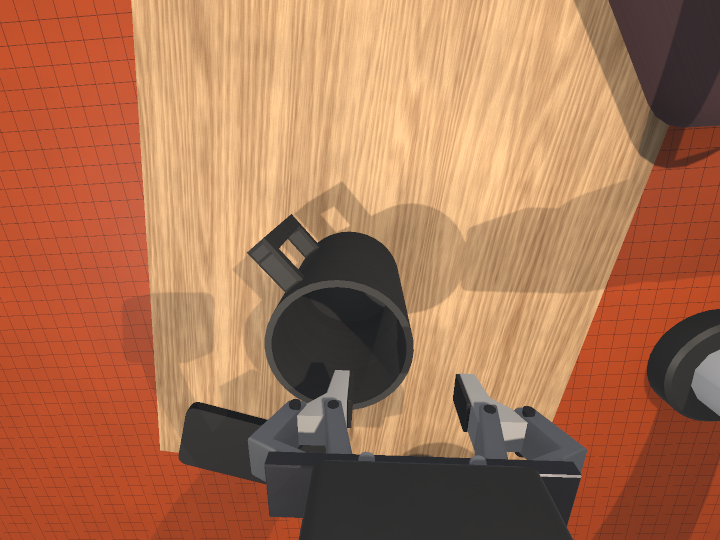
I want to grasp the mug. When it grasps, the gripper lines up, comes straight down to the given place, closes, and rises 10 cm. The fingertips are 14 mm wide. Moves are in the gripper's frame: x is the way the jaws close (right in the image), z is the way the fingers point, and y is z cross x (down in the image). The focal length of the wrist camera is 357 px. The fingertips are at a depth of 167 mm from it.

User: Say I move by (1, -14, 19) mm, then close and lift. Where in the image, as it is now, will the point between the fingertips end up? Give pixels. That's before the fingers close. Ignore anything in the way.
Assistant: (404, 338)

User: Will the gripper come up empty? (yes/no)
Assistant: no

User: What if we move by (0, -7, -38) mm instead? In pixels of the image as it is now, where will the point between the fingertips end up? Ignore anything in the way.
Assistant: (413, 433)

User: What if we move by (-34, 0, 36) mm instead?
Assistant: (337, 343)
